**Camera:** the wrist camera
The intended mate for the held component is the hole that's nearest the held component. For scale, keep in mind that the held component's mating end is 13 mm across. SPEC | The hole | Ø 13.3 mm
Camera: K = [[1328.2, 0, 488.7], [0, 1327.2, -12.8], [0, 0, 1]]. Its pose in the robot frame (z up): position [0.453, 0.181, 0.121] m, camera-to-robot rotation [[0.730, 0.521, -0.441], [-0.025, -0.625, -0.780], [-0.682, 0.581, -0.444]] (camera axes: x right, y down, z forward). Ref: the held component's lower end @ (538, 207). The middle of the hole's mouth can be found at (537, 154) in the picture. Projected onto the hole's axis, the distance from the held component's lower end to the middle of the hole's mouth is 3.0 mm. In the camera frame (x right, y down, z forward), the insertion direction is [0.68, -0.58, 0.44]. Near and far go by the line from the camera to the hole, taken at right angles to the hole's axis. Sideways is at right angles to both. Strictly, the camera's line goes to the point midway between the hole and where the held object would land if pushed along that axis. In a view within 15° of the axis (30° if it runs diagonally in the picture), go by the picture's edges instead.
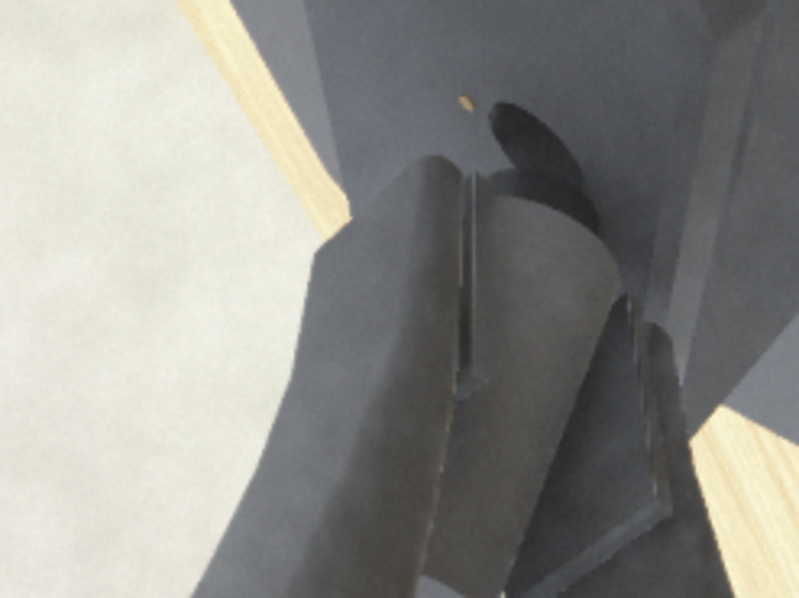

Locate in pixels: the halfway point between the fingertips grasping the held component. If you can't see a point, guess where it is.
(495, 289)

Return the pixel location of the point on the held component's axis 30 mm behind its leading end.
(447, 485)

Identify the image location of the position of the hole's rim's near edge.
(556, 134)

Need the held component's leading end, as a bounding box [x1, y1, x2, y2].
[479, 167, 598, 246]

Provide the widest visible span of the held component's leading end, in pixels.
124 px

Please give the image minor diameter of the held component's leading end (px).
71 px

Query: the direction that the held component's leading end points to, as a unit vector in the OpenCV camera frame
[0.28, -0.67, 0.69]

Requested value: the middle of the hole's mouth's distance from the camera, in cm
13.4 cm

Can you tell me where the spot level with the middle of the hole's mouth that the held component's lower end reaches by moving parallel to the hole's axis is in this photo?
(558, 188)

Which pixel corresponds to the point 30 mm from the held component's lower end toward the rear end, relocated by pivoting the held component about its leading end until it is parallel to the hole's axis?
(317, 425)

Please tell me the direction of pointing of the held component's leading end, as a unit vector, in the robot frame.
[-0.45, -0.12, -0.89]

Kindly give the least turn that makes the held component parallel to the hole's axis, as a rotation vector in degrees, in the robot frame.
[7, -27, 0]

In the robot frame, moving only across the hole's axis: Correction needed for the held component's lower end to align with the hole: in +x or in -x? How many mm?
-x, 3 mm

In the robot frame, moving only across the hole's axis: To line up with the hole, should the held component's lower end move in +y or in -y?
+y

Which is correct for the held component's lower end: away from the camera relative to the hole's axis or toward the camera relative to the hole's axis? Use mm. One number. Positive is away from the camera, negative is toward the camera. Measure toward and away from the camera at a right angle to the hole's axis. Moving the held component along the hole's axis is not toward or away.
2

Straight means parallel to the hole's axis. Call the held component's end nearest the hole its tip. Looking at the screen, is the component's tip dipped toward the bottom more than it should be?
No

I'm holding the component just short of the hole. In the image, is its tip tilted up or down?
Up

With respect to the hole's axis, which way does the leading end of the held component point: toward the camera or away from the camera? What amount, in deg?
Away, 17 degrees

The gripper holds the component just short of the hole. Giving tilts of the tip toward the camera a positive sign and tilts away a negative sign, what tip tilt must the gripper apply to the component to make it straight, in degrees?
+17°

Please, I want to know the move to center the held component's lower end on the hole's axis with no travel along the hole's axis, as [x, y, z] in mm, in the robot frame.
[-2.9, 3.5, 0.0]
